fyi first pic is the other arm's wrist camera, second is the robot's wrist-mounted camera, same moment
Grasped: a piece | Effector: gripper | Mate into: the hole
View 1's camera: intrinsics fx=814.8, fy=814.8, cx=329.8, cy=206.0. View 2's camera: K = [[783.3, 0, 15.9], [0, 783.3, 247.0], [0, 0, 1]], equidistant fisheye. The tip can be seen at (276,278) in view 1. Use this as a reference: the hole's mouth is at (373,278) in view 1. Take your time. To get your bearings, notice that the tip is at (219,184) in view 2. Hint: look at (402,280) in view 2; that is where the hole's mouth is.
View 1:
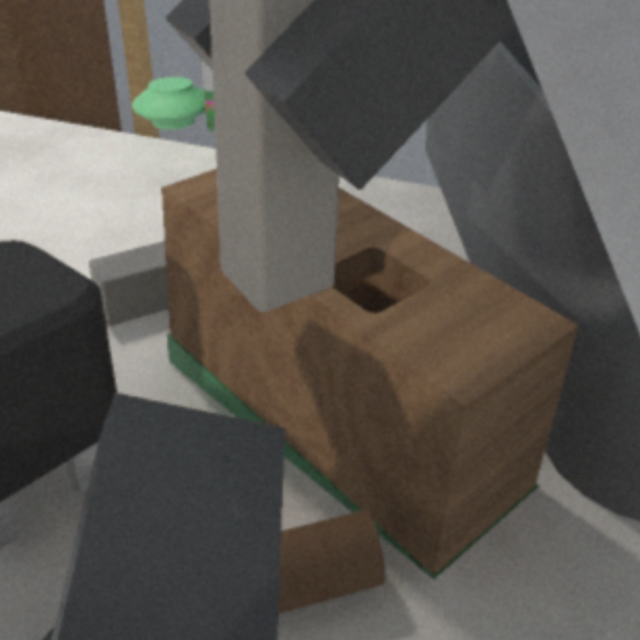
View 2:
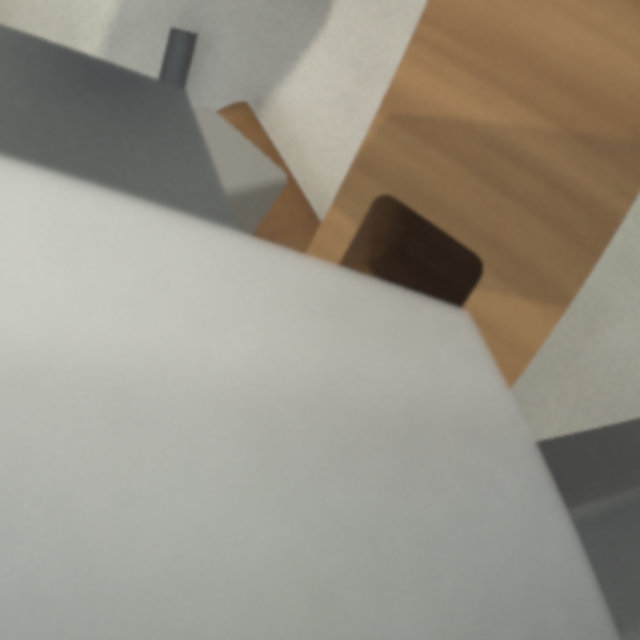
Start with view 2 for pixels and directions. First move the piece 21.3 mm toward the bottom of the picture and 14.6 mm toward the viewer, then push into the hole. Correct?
Not yet. Twist the piece 8° anticlockwise, as seen from its back end. Then make that move, and slide it straight in.
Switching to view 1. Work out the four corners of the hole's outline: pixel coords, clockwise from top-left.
(312,274), (373,244), (434,282), (373,316)
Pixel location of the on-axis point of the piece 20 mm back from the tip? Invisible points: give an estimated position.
(277,183)
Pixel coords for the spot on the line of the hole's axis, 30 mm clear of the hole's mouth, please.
(386,150)
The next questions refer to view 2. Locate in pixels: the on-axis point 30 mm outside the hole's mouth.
(308,346)
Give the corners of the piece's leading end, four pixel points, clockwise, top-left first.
(207,107), (287,178), (229,261), (158,191)
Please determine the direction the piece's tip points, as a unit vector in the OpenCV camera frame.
[0.73, -0.18, 0.65]
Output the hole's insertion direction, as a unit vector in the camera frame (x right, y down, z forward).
[0.72, -0.19, 0.66]
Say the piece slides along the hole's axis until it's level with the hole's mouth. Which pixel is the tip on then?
(259,174)
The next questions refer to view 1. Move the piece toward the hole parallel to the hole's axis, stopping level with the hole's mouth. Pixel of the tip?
(275,326)
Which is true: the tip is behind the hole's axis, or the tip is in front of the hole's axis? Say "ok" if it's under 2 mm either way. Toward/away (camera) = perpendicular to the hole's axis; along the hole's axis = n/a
In front
